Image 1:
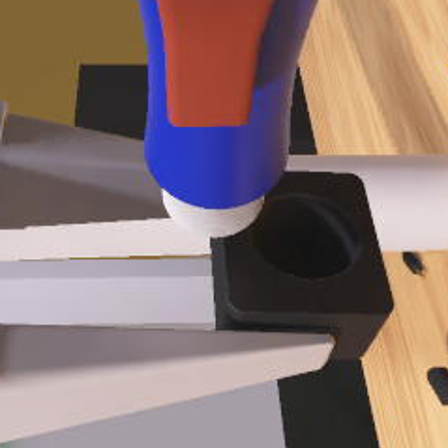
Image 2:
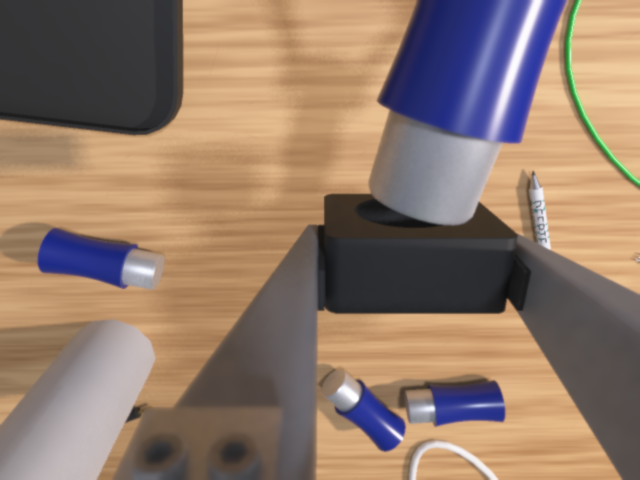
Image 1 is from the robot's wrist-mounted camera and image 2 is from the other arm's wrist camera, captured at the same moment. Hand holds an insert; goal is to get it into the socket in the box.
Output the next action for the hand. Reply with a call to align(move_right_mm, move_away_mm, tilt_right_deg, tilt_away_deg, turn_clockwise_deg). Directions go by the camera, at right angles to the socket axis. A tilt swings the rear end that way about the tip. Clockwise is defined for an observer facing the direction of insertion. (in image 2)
align(-3.4, 27.0, -14, 2, 0)

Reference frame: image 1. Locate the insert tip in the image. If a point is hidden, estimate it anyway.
[213, 194]

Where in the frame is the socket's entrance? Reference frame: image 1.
[306, 234]

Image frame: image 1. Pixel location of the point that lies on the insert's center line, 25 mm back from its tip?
[217, 133]

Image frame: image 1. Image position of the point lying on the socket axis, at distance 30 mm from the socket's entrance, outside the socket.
[337, 148]

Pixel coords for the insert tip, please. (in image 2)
[418, 201]

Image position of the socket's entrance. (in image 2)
[405, 210]

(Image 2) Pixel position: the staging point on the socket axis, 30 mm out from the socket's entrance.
[411, 111]

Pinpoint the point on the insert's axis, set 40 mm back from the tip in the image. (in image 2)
[480, 26]

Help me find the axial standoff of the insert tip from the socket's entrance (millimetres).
11.2 mm

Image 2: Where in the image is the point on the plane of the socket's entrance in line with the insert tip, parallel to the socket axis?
[414, 243]

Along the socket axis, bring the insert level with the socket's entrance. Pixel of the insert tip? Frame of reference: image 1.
[208, 224]

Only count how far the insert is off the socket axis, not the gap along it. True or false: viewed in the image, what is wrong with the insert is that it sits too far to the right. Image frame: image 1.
False
